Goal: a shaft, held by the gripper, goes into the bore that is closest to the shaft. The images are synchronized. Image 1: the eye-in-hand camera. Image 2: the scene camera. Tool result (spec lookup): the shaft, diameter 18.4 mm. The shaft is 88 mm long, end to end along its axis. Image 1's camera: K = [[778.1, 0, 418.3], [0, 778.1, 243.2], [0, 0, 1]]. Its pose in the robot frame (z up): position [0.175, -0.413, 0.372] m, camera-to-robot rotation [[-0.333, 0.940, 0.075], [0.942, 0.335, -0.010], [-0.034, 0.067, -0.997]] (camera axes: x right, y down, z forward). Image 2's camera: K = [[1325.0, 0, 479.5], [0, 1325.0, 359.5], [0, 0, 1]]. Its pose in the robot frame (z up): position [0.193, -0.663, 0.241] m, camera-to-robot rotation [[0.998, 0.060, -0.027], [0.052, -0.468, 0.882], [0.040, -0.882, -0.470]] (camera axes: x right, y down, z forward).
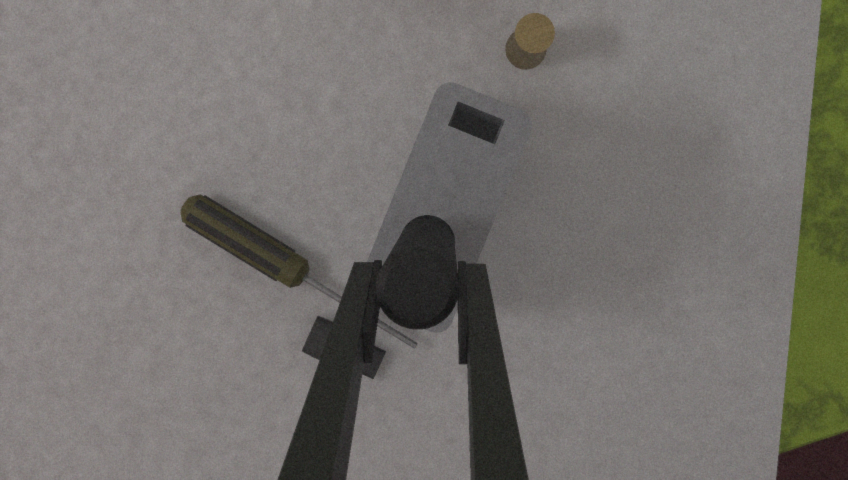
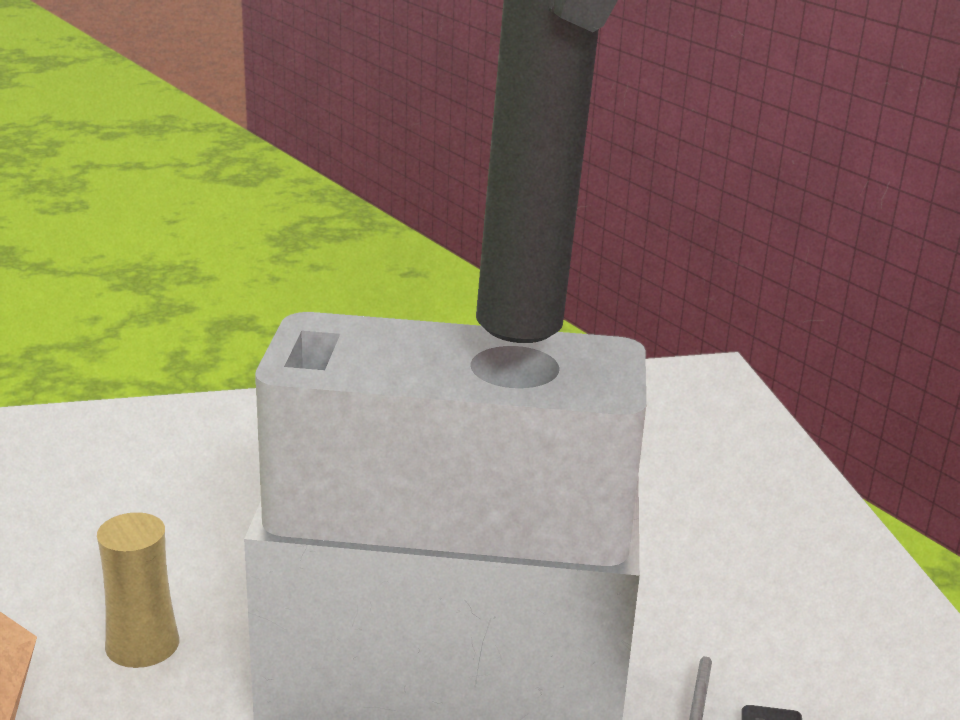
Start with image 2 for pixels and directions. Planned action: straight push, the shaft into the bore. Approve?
Not yet. Tilt the shaft's tail end 2 degrees left, pivoting on its tip. Then guide it straight in.
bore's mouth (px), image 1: (427, 242)
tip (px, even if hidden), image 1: (426, 245)
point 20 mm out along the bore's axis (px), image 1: (425, 247)
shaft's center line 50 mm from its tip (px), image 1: (422, 266)
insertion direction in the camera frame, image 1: [0.03, -0.07, 1.00]
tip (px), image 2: (518, 327)
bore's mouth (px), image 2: (515, 366)
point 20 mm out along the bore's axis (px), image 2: (520, 281)
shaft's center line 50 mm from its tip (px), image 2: (542, 96)
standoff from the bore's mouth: 9.3 mm
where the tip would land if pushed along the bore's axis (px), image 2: (516, 366)
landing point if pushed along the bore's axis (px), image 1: (427, 243)
